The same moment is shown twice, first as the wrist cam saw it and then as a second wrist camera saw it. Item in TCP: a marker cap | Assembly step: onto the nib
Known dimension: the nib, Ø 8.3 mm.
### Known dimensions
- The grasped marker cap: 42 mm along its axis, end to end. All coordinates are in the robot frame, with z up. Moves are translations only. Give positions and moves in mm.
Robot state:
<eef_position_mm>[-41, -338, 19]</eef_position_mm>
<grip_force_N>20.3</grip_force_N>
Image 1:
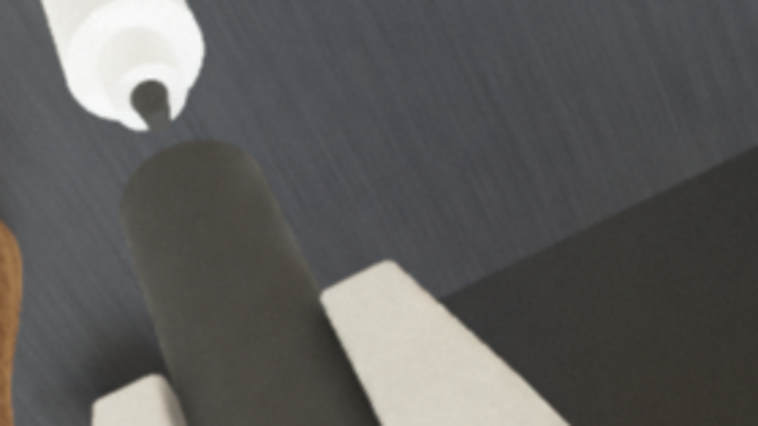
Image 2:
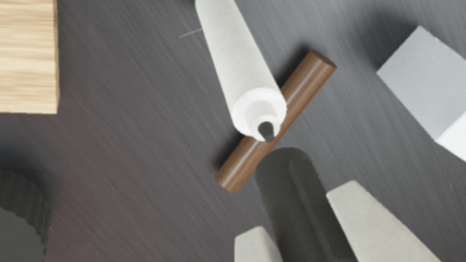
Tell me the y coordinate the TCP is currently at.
-338 mm
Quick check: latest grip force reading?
20.3 N
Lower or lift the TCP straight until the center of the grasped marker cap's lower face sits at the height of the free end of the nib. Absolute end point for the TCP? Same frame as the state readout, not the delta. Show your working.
Now at [-41, -338, 19]
Move by [0, 0, -15]
x: -41 + 0 = -41
y: -338 + 0 = -338
z: 19 - 15 = 4
So: [-41, -338, 4]
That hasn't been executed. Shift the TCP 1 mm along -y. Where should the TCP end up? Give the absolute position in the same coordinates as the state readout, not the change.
[-41, -339, 19]
